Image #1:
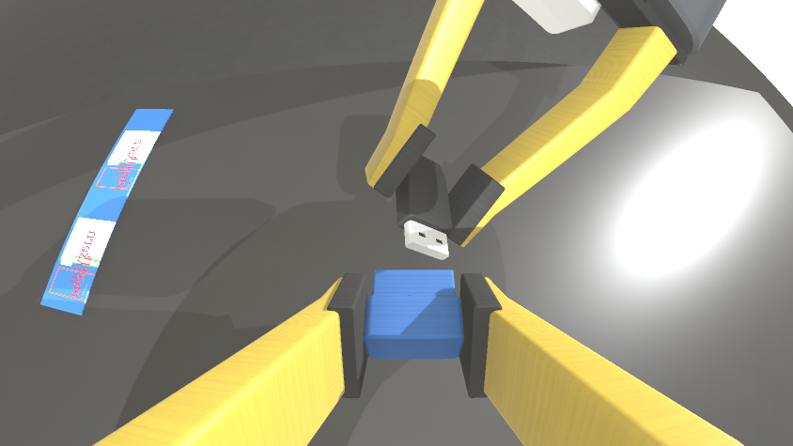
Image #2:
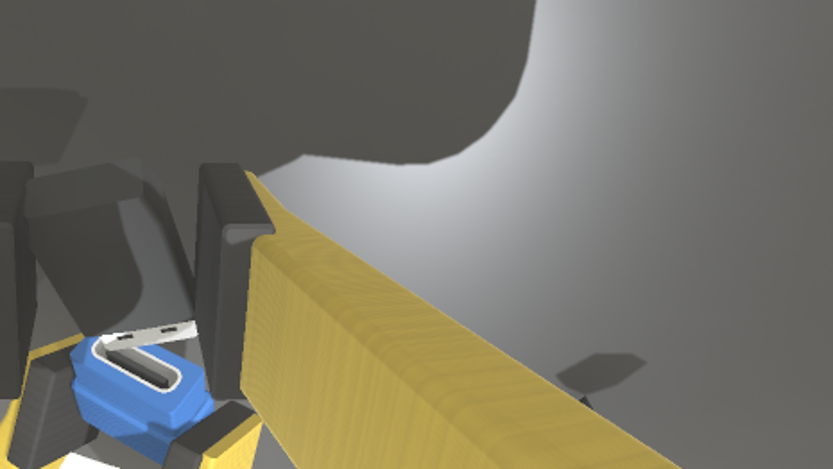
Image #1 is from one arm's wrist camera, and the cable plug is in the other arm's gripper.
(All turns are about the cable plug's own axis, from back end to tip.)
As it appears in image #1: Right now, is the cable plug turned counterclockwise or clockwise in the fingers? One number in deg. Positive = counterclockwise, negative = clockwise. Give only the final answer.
-2
